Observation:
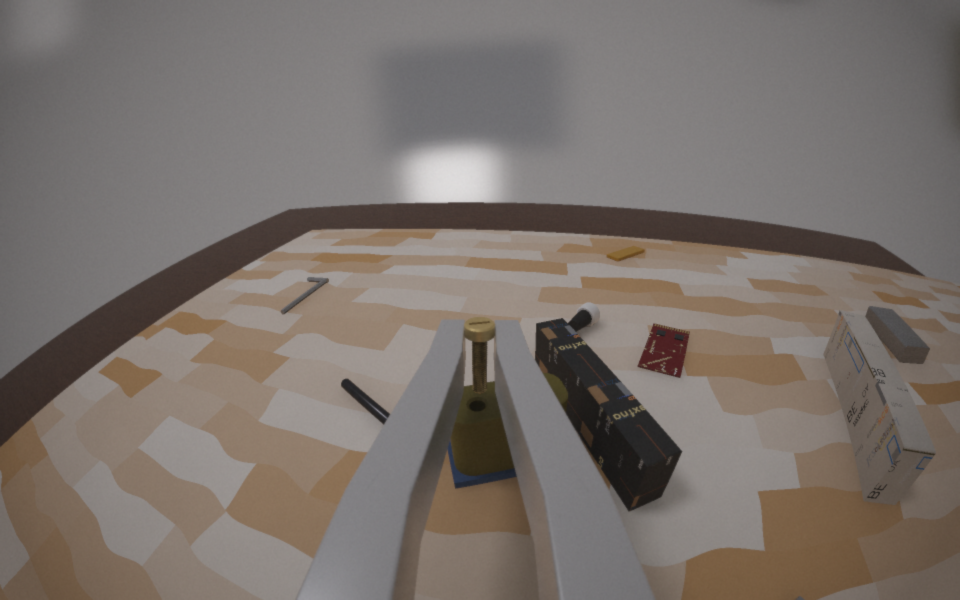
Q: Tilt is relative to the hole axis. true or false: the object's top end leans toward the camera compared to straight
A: false

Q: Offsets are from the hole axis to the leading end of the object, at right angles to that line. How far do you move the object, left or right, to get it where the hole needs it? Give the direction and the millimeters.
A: 1 mm left

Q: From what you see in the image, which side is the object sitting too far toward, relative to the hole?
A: The right

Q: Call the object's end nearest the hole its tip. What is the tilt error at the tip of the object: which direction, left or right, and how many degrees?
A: Left, 3°

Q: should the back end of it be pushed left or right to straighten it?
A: left

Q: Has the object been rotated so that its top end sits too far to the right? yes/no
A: yes
